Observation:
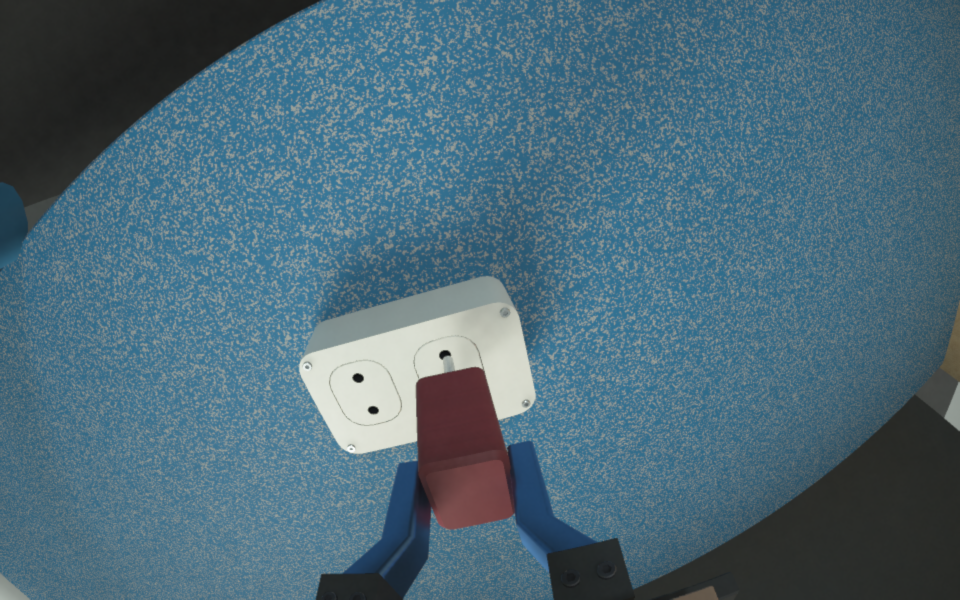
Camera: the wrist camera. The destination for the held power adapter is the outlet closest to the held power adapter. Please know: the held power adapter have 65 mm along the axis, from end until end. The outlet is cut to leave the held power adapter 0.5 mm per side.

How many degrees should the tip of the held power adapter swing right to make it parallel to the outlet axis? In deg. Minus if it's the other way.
0

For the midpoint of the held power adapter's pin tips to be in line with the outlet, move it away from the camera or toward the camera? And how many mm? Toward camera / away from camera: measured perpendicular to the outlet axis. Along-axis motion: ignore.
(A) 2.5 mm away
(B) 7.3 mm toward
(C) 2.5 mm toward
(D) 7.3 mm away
A

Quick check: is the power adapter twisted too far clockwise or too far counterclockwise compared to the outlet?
clockwise

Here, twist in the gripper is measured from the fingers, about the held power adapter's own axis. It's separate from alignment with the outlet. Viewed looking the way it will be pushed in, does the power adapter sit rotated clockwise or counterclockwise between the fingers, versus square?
clockwise
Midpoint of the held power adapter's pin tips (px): (452, 378)
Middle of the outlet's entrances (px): (450, 372)
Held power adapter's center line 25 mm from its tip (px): (458, 415)
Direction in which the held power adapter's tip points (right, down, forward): [-0.15, -0.40, 0.91]
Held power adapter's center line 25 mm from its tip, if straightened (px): (458, 415)
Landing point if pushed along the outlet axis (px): (450, 367)
